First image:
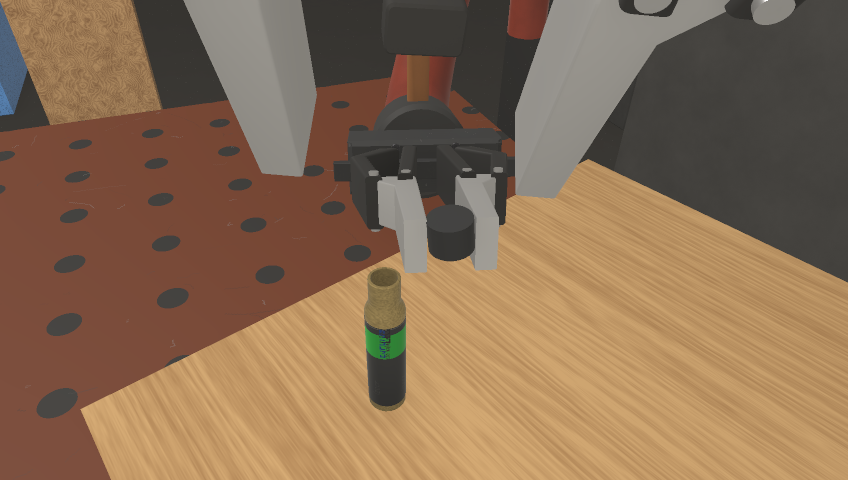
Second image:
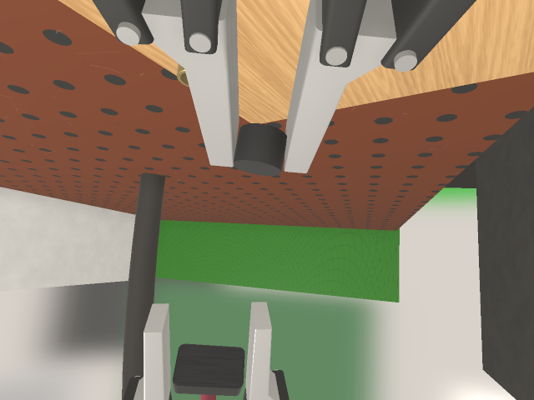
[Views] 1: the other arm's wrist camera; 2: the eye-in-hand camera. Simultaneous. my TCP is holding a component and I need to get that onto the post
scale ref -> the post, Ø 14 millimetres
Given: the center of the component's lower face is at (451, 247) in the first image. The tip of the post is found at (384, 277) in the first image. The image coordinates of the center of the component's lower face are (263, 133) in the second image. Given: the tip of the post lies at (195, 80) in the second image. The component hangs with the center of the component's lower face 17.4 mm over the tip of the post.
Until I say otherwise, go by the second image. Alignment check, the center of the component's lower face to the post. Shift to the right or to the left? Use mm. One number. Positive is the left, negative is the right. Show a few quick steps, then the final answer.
Leading end at (263, 133), post at (195, 80)
Gap along the axis ≈ 17.4 mm
Pushed straight on, it lands at (266, 91)
Its miss has a component of 71.7 px to the right
Scale that way ≈ 2.64 px/mm
Offset = 71.7 / 2.64 = 27.2 mm
=> +27.2
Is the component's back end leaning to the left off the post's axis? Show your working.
Leading end at (263, 133)
10 mm back along its center line: (258, 158)
If it were straight, that would be at (261, 158)
The difference has a component of 2.7 px to the left
At about 2.65 px/mm, that's 2.7 / 2.65 = 1.0 mm
Its back end leans asin(1.0 / 10) = 6° that way, so its leading end points to the right
=> Yes
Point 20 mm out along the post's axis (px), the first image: (383, 239)
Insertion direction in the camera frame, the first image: [-0.02, 0.80, 0.60]
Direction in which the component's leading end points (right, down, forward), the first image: [0.08, 0.79, 0.60]
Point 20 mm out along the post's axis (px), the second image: (189, 130)
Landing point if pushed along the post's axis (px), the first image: (449, 280)
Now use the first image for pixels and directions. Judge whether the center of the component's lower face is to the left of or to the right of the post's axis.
Right
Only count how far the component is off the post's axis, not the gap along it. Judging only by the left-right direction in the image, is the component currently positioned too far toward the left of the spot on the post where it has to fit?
No
